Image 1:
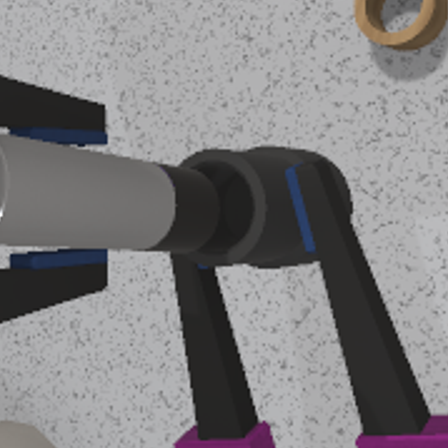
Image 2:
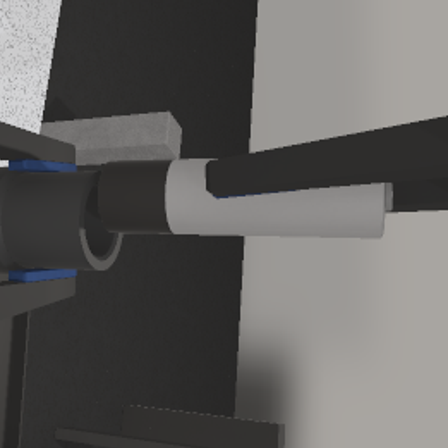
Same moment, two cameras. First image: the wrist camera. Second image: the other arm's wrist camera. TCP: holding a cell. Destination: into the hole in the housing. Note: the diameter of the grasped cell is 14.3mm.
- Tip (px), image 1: (184, 210)
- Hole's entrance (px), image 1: (212, 207)
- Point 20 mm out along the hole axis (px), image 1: (143, 208)
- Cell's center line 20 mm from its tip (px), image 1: (112, 202)
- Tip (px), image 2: (110, 196)
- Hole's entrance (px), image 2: (103, 220)
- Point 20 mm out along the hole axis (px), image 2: (199, 220)
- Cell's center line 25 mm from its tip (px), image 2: (236, 196)
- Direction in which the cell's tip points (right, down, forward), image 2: [-0.94, -0.01, 0.35]
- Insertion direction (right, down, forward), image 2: [-0.91, 0.00, 0.42]
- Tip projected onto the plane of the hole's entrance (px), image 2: (103, 196)
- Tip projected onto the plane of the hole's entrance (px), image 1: (189, 210)
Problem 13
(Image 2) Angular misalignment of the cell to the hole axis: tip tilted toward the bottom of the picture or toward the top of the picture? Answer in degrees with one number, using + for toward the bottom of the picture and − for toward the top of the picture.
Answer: -1
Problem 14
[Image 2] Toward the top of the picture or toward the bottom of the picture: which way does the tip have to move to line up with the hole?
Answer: Down
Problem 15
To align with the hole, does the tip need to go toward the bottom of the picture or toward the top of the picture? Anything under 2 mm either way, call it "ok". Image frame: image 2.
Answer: Down
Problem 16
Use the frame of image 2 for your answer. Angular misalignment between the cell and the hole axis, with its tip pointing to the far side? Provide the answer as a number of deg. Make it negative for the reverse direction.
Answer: -4
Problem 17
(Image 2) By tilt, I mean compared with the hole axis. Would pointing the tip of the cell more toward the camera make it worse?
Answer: Yes
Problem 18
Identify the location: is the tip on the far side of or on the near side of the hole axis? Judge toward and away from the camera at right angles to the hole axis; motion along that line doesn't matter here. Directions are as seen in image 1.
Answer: Far side
